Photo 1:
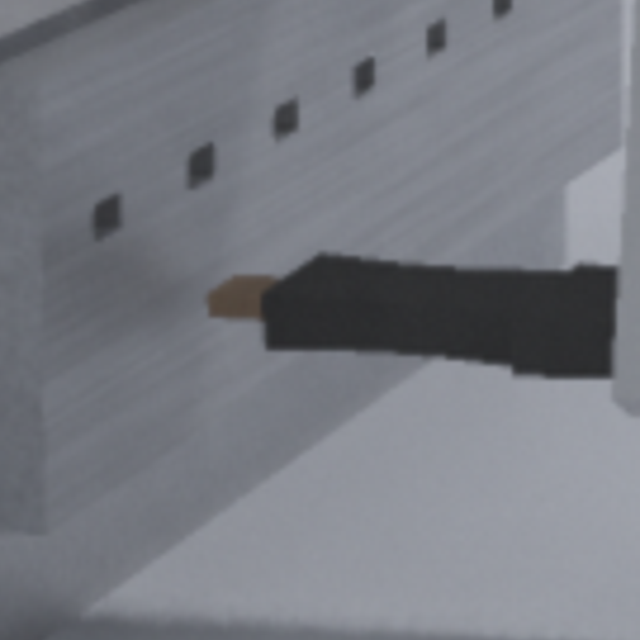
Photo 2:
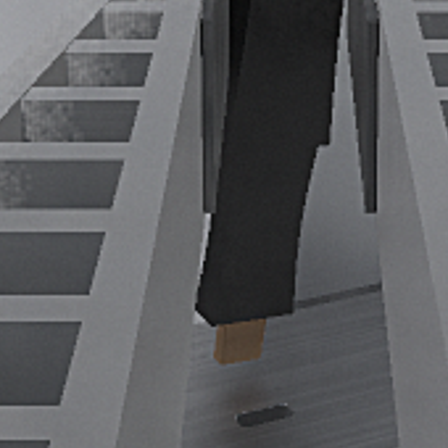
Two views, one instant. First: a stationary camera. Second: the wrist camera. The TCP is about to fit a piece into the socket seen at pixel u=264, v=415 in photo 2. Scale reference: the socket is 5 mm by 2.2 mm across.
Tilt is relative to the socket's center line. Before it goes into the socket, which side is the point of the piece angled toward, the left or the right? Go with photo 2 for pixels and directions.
It's angled toward the left.
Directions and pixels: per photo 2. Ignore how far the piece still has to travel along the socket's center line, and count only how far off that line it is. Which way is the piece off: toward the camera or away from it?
Away from the camera, 7.3 mm.
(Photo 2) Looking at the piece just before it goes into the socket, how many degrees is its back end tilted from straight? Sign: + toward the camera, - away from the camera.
-2°
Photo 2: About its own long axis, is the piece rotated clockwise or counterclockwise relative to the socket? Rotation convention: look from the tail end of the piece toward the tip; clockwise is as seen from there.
counterclockwise
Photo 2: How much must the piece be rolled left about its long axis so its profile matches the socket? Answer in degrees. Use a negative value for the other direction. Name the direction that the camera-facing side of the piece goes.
6
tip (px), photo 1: (222, 295)
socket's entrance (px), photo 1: (201, 166)
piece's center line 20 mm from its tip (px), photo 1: (528, 317)
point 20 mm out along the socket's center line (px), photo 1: (523, 187)
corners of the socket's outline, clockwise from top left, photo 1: (187, 155), (214, 141), (214, 177), (188, 192)
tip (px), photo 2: (237, 358)
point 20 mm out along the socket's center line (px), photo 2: (263, 205)
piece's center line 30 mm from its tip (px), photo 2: (280, 46)
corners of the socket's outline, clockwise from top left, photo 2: (232, 415), (285, 402), (295, 415), (243, 428)
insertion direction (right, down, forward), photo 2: [0.00, 0.96, 0.28]
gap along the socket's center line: 0.15 cm
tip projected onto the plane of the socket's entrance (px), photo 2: (237, 372)
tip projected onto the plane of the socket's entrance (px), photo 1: (198, 293)
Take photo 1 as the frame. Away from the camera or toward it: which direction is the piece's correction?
Toward the camera.
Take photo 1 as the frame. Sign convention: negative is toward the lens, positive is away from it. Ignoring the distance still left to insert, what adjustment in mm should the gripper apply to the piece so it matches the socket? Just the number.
-0.9
